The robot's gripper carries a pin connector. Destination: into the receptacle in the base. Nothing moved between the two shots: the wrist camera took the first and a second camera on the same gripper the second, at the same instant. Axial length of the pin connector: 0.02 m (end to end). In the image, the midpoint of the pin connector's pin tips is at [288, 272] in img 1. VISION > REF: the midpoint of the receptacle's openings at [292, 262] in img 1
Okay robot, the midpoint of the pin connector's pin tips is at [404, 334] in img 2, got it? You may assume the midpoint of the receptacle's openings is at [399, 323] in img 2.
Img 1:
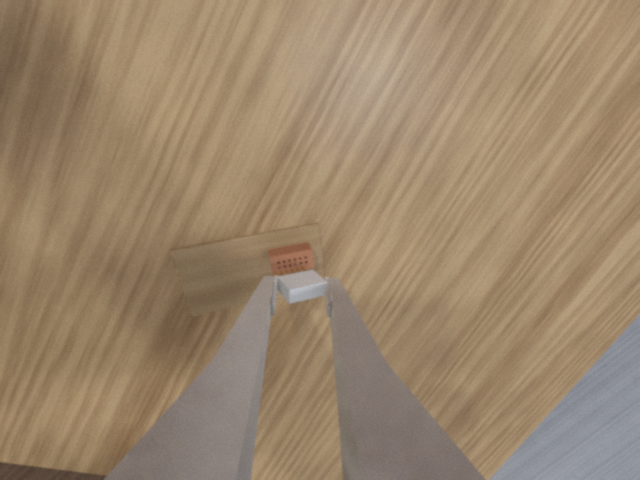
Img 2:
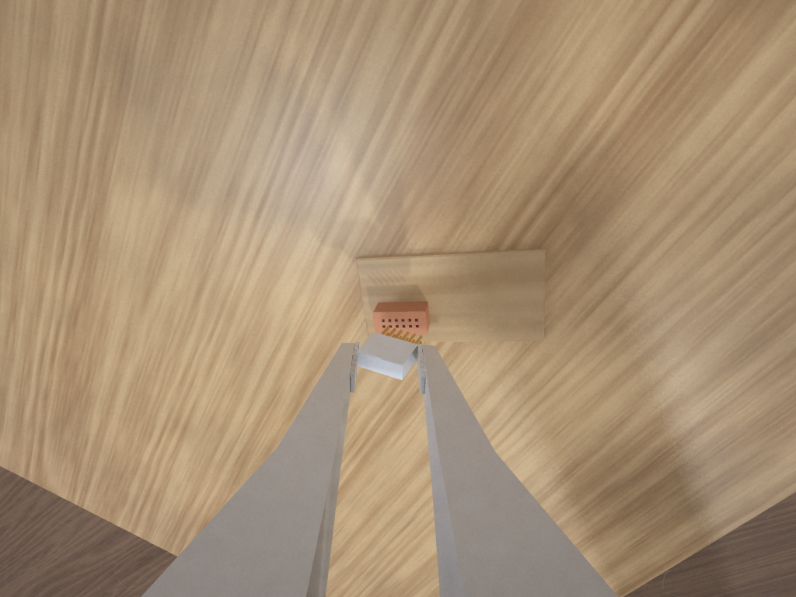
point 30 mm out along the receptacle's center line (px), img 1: [304, 297]
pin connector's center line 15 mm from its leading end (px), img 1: [303, 287]
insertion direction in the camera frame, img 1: [-0.21, -0.39, 0.90]
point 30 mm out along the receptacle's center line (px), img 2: [383, 370]
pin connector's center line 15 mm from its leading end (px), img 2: [385, 357]
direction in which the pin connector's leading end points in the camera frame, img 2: [0.41, -0.42, 0.81]
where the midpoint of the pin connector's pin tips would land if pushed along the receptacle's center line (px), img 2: [408, 323]
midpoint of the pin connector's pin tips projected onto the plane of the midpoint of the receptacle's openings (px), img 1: [285, 263]
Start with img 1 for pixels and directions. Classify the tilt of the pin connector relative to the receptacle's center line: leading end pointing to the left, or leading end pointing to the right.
left
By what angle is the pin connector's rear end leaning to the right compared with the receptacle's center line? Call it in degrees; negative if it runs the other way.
14.8
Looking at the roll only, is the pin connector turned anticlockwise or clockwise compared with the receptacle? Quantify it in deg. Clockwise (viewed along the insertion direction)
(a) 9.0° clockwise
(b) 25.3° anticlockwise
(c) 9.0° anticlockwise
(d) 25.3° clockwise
a
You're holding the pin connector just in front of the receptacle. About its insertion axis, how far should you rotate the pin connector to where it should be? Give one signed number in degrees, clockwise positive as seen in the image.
-9.0°
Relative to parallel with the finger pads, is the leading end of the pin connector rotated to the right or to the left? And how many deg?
25.6° left
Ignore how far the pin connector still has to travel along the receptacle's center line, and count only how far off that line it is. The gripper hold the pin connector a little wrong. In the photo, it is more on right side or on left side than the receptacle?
Left side
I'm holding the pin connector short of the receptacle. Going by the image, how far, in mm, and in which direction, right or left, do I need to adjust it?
3 mm, right
